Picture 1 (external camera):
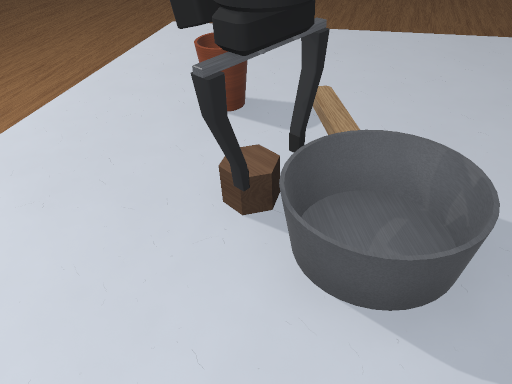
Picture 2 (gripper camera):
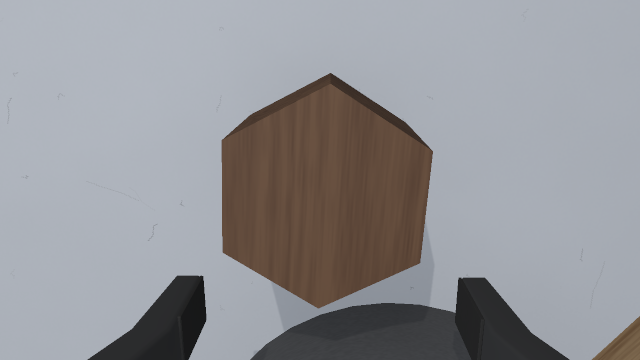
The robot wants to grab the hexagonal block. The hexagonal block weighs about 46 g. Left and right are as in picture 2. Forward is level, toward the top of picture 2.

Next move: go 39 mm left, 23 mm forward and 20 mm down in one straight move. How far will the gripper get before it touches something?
About 12 mm
